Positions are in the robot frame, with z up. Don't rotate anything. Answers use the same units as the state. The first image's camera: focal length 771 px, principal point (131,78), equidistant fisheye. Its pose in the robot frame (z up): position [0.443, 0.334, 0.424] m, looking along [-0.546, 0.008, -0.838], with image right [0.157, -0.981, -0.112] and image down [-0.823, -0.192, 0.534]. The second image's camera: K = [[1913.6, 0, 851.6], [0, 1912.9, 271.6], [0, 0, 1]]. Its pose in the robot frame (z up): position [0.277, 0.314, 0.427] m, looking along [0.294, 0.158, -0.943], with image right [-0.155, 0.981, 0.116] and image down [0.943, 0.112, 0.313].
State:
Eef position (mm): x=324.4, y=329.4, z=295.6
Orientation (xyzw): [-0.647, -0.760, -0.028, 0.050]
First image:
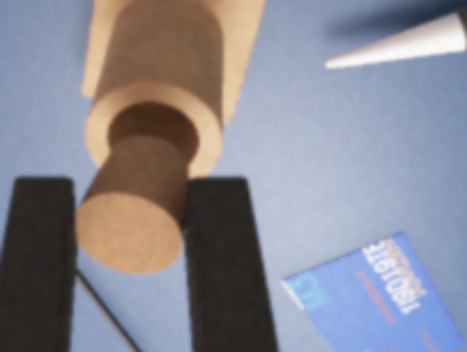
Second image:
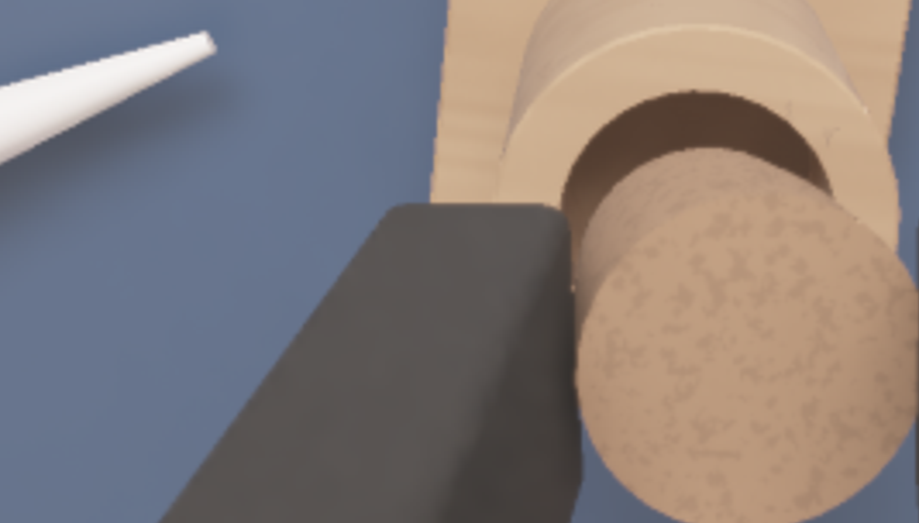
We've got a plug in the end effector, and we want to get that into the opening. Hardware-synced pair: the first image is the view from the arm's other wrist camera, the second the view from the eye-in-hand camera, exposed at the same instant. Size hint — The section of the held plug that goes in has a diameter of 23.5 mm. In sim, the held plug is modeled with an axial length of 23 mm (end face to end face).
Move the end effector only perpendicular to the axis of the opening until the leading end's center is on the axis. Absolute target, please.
x=324.2, y=329.4, z=295.6

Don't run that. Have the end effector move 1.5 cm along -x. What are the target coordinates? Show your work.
Now at x=324.4, y=329.4, z=295.6
Move by x=-15.0, y=0.0, z=0.0
x: 324.4 - 15.0 = 309.4
y: 329.4 + 0.0 = 329.4
z: 295.6 + 0.0 = 295.6
So: x=309.4, y=329.4, z=295.6

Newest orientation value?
[-0.647, -0.760, -0.028, 0.050]
